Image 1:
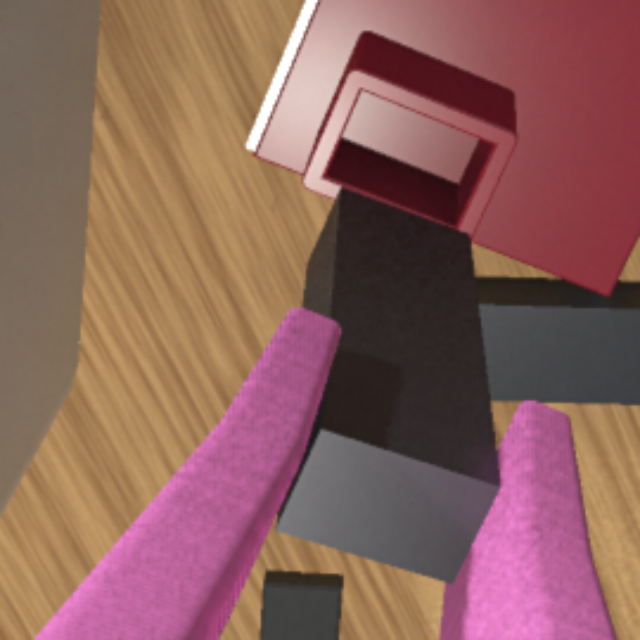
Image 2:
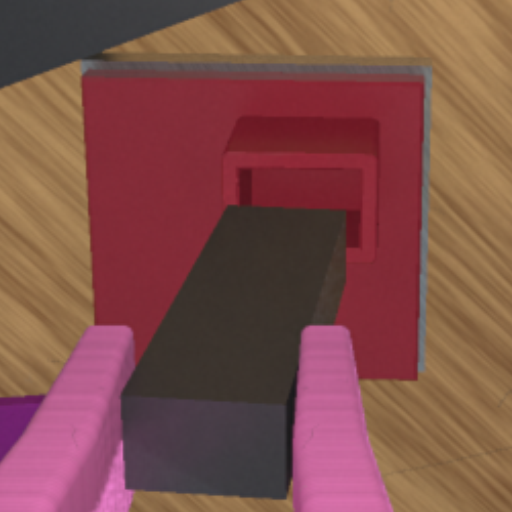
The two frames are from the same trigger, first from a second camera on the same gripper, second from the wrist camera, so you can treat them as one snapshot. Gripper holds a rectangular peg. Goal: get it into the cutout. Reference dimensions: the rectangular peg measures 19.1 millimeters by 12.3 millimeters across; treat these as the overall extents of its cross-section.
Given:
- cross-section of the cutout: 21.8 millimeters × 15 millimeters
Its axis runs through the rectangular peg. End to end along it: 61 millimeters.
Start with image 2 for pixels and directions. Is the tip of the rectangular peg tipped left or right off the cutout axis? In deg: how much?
right, 4°
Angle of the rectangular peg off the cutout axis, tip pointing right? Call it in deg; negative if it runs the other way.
4
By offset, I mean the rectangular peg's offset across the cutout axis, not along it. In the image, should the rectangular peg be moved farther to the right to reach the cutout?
Yes
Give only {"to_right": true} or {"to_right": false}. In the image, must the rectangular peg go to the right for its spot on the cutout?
{"to_right": true}
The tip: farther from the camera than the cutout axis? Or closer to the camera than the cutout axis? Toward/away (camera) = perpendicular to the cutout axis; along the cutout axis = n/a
closer
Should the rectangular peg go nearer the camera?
No
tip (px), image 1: (388, 248)
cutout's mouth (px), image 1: (409, 161)
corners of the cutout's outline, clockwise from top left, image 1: (361, 91), (494, 145), (455, 228), (324, 176)
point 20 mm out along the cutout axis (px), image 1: (401, 210)
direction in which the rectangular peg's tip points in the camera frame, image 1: [-0.12, -0.33, 0.94]
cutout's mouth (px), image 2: (299, 209)
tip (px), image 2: (287, 243)
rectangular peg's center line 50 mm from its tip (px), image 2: (222, 400)
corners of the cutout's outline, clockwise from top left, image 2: (238, 169), (360, 171), (359, 249), (239, 247)
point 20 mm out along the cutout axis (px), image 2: (290, 253)
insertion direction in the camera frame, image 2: [0.02, -0.28, 0.96]
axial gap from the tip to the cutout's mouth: 25 mm
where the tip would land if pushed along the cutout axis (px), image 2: (299, 188)
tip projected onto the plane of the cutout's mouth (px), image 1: (399, 183)
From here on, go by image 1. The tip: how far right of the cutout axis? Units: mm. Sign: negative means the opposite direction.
-1
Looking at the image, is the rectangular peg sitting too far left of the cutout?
Yes
